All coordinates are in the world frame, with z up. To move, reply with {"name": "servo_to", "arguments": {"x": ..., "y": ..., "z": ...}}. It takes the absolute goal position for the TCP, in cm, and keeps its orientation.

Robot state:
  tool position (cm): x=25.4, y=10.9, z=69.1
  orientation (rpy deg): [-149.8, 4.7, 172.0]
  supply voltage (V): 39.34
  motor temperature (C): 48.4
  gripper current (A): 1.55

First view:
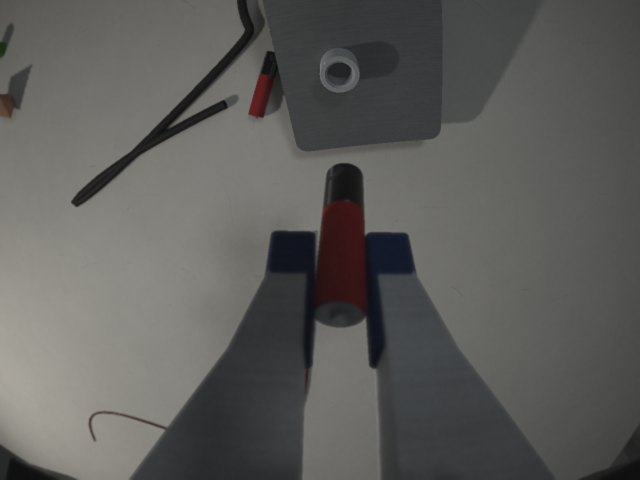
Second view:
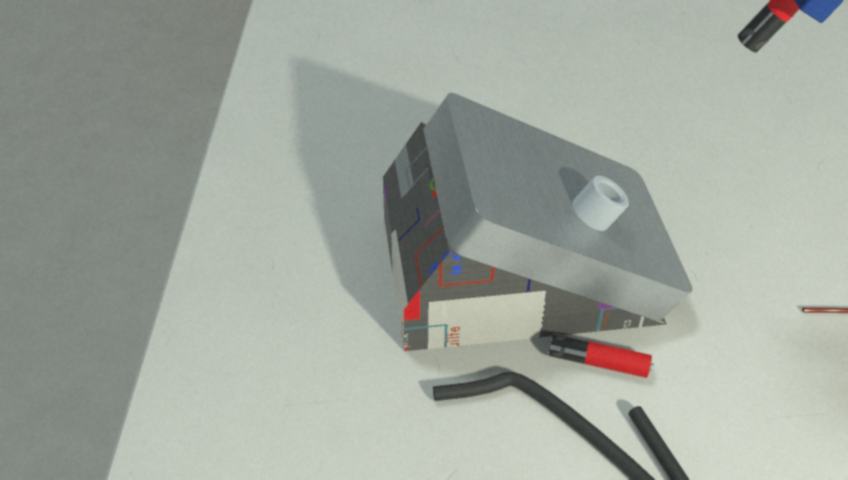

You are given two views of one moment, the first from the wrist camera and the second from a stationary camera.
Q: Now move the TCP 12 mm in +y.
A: {"name": "servo_to", "arguments": {"x": 25.4, "y": 12.1, "z": 69.1}}
